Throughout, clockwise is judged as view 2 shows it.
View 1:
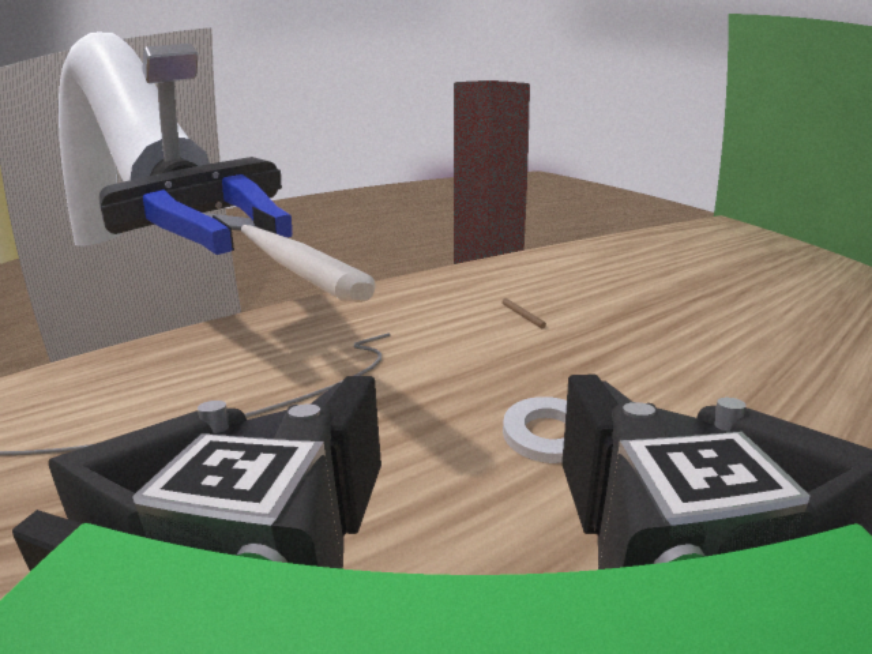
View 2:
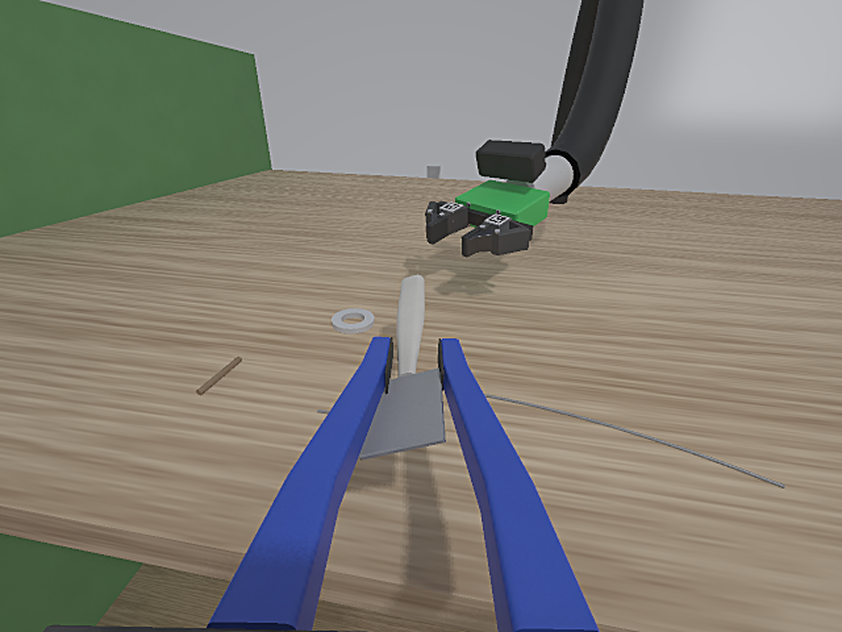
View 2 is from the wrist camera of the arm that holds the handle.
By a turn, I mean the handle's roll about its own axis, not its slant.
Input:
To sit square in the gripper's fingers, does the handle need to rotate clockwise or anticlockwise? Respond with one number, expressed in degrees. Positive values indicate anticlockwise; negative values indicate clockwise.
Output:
-18

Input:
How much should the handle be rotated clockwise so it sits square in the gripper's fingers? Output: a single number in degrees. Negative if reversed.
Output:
+18
